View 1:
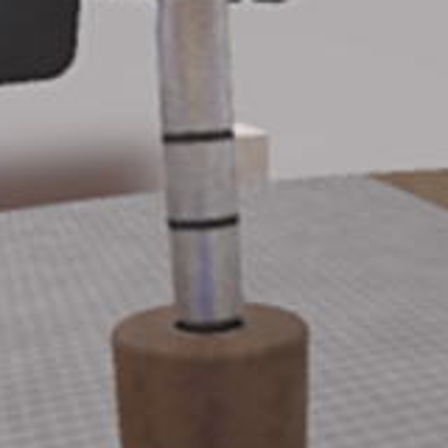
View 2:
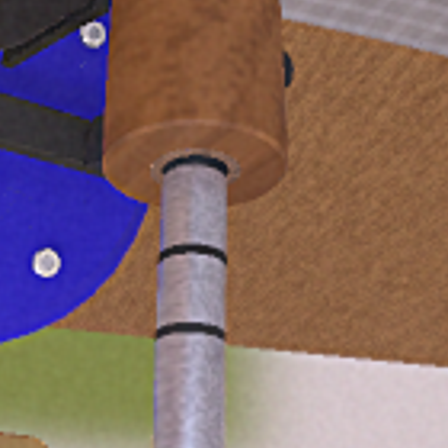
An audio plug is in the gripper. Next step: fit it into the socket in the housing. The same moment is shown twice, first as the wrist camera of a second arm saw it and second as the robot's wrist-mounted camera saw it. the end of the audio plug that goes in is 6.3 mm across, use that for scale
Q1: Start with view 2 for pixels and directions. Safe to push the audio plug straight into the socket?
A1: Yes. It's lined up and straight, so guide it straight in.
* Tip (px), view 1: [209, 321]
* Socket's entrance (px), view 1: [209, 324]
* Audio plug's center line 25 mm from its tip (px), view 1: [193, 45]
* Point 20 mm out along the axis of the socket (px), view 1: [204, 103]
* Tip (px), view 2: [195, 173]
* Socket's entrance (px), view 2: [195, 171]
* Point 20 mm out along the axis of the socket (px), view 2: [196, 369]
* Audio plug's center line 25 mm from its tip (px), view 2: [189, 426]
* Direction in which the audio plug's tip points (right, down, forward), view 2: [-0.01, -0.95, 0.31]
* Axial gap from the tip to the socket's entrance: 0.2 mm
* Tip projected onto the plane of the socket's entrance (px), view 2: [195, 171]
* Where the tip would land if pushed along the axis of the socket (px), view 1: [209, 324]
